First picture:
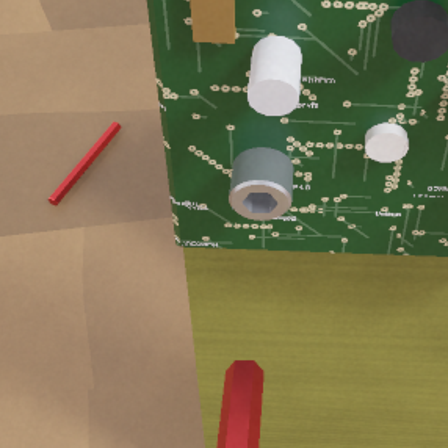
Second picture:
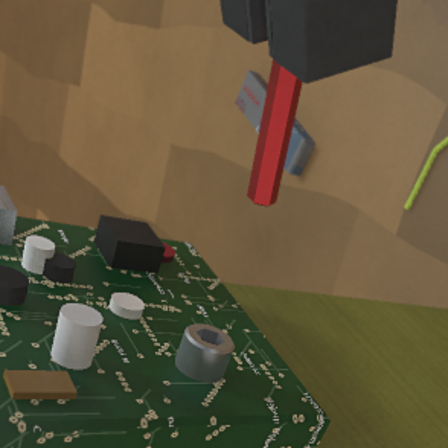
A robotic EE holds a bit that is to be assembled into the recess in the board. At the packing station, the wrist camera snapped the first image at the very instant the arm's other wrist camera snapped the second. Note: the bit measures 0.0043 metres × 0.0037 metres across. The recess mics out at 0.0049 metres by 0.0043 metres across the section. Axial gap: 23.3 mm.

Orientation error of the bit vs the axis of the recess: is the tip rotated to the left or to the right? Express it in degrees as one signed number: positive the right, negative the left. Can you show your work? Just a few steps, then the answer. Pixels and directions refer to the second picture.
Tip at (261, 200)
10 mm back along its center line: (276, 128)
If it were straight, that would be at (287, 130)
The difference has a component of 11.2 px to the left
At about 7.63 px/mm, that's 11.2 / 7.63 = 1.5 mm
Its tail end leans asin(1.5 / 10) = 9° that way, so its tip points to the right
Answer: 9
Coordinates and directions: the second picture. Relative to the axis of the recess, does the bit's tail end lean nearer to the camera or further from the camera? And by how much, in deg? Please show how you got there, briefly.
Tip at (261, 200)
10 mm back along its center line: (276, 128)
If it were straight, that would be at (287, 130)
The difference has a component of 1.5 px nearer to the camera
At about 1.55 px/mm, that's 1.5 / 1.55 = 1.0 mm
Its tail end leans asin(1.0 / 10) = 6° that way, so its tip points further from the camera
Answer: nearer, 6 deg
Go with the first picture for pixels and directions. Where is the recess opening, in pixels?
(260, 202)
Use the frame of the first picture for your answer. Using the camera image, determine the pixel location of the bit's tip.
(245, 369)
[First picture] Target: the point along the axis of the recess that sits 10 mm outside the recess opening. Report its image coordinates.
(254, 267)
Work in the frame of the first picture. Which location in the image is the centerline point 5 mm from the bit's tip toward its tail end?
(241, 409)
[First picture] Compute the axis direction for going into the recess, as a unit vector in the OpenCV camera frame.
[0.00, -0.67, 0.74]
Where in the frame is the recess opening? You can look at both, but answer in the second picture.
(210, 336)
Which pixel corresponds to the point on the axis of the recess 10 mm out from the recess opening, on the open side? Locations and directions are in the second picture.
(230, 282)
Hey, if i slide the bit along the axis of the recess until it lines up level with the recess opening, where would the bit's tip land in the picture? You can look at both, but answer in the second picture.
(210, 336)
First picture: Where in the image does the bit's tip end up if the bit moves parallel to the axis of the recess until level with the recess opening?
(259, 203)
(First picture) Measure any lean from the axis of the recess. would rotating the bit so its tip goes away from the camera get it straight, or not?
no
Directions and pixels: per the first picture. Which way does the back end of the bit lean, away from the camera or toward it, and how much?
Toward the camera, 10 degrees.
